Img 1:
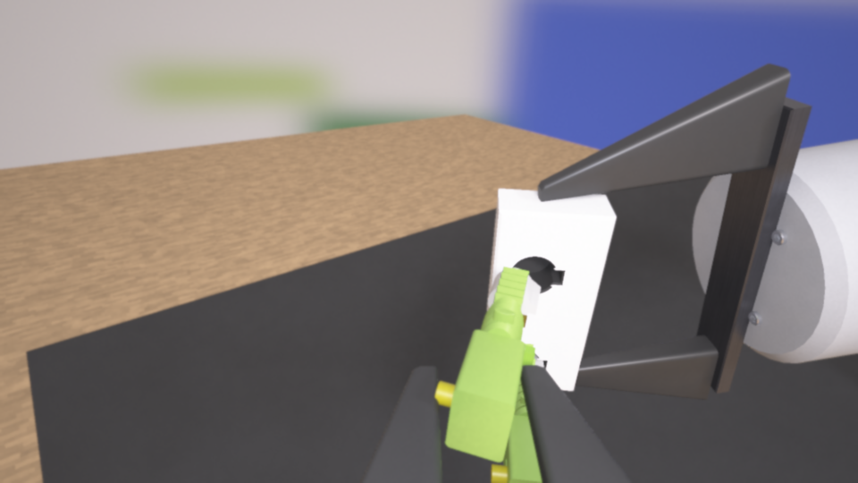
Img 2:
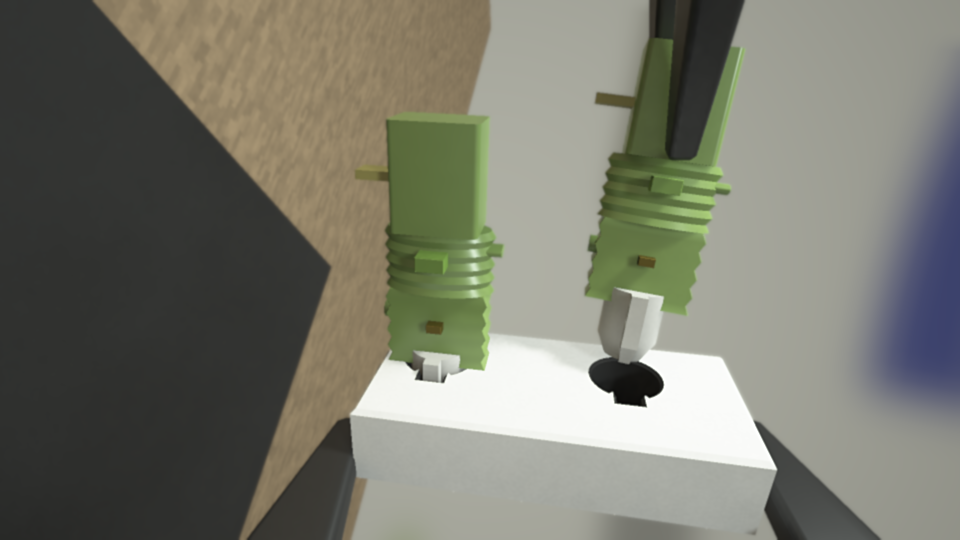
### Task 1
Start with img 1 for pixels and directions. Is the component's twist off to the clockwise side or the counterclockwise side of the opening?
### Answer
clockwise
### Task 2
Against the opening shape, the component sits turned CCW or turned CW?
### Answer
CW
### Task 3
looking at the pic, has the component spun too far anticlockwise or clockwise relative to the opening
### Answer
clockwise
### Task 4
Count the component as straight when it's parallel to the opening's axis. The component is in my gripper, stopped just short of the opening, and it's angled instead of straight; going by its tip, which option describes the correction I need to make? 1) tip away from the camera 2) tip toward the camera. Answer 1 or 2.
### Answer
2
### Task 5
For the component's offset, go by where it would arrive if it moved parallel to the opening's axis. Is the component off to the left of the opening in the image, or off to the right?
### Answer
It's off to the left.
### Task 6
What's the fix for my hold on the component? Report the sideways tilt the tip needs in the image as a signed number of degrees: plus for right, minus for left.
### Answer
-9°
